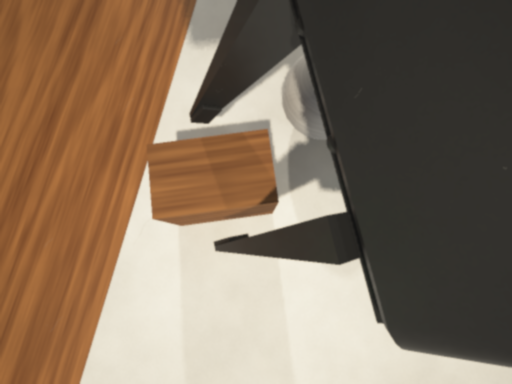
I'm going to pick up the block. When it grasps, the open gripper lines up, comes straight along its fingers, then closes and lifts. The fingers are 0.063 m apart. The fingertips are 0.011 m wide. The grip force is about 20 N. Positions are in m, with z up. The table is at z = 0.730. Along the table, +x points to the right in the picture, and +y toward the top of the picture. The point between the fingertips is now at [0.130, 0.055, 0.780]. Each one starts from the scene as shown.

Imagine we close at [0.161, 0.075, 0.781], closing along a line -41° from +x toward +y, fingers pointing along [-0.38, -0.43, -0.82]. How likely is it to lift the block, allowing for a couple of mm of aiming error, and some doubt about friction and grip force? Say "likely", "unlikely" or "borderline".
unlikely

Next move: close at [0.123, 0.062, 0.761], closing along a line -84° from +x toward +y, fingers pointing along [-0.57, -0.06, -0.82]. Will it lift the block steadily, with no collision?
Yes

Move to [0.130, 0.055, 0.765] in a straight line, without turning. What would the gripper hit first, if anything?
Nothing

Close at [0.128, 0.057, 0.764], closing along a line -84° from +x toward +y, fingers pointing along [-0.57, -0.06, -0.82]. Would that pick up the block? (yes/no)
yes

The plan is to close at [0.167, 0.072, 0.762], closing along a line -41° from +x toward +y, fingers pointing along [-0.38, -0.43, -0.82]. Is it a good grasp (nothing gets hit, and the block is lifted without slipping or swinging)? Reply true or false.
false

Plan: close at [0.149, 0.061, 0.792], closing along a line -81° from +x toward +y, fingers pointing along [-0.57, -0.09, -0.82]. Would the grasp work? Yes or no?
No

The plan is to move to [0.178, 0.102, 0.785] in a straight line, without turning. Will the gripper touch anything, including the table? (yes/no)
yes

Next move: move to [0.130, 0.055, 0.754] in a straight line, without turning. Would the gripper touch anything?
No

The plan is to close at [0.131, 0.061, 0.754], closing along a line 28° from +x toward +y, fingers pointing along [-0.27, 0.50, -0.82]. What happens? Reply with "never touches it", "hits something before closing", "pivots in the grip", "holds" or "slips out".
hits something before closing

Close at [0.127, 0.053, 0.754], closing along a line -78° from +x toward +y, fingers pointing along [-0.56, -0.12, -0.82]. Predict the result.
It's held firmly, and lifts cleanly.

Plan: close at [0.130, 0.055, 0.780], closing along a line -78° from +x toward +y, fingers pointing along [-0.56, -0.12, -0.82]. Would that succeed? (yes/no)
yes

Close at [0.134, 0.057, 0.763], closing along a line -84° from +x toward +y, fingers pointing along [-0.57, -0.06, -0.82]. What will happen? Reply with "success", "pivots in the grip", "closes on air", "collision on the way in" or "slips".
success

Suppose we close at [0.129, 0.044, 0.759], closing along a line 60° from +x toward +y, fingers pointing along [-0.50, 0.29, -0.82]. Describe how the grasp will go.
A finger hits the block on the way in.

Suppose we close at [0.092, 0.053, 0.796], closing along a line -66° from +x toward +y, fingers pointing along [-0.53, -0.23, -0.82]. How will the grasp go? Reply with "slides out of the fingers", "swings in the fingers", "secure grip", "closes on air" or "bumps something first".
closes on air
